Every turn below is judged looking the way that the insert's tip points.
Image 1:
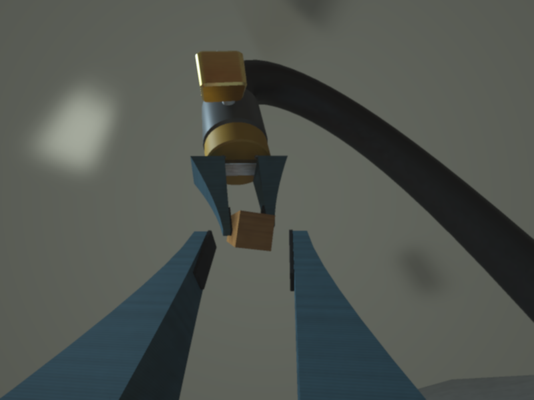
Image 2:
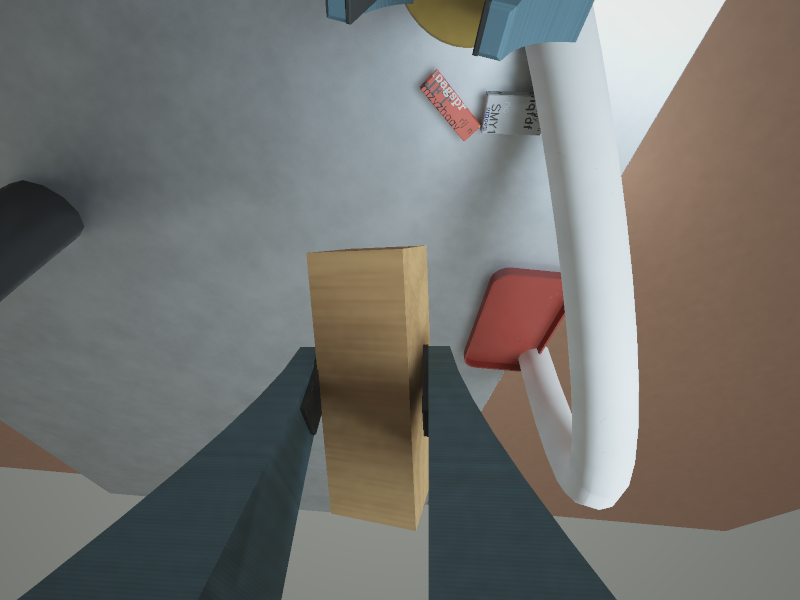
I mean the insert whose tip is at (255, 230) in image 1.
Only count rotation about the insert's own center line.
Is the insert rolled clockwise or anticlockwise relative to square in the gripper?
anticlockwise
